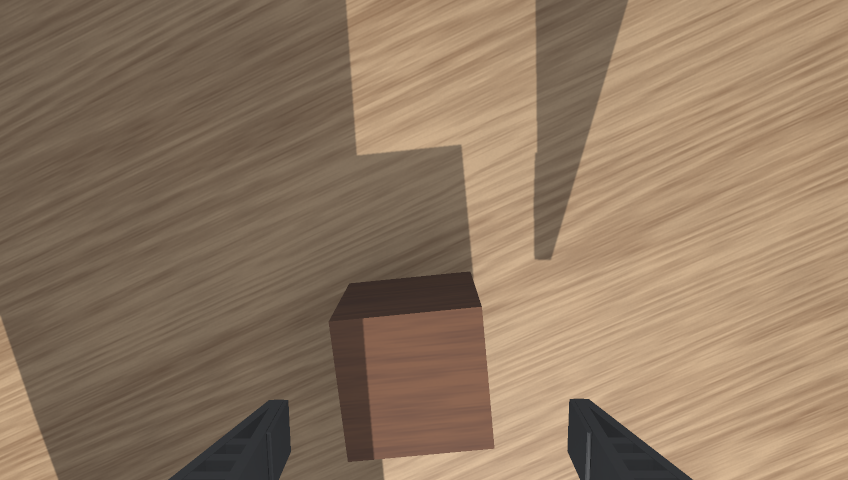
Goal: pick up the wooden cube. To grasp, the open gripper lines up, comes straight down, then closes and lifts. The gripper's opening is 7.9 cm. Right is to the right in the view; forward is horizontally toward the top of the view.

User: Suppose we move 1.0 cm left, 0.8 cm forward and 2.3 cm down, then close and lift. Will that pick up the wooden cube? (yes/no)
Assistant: yes
